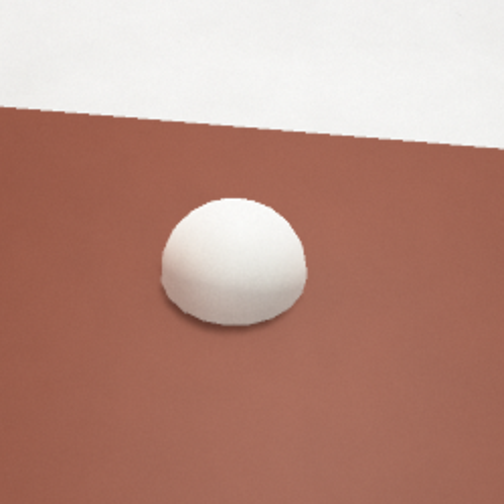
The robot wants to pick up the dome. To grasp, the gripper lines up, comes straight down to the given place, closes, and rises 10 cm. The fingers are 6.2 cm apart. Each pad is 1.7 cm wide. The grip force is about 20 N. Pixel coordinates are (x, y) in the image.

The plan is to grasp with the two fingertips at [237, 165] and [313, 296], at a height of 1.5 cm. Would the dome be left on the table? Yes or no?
Yes
